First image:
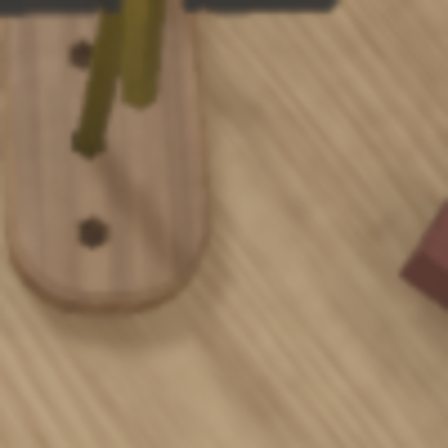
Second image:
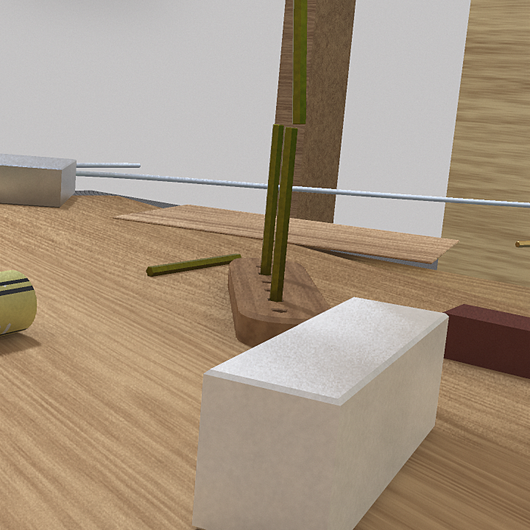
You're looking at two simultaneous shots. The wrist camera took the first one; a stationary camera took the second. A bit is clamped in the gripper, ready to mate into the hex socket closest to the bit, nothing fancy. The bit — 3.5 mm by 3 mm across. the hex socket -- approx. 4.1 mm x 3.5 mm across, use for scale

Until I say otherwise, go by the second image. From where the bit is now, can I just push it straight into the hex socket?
Not yet. Tilt the bit's rear end 5° to the right, pivoting on its tip. Then guide it straight in.
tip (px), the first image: (138, 93)
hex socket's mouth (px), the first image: (93, 232)
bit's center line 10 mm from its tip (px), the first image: (141, 48)
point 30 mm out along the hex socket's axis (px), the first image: (117, 147)
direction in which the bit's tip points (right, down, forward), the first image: [0.09, 0.28, 0.95]
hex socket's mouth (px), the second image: (279, 310)
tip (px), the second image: (298, 124)
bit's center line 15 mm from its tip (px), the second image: (299, 57)
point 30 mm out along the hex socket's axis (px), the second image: (291, 186)
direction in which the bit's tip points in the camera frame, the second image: [0.00, 0.98, 0.18]
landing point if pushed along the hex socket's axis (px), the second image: (281, 310)
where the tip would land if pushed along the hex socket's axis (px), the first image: (97, 234)
